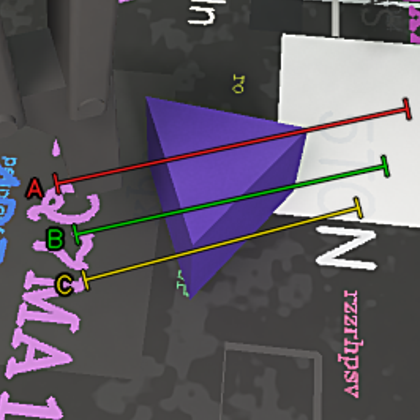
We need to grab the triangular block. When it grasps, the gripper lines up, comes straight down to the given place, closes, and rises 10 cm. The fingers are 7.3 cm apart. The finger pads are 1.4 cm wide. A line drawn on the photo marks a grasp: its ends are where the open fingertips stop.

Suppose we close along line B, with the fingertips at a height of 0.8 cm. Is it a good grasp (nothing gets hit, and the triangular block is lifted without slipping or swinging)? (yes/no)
yes
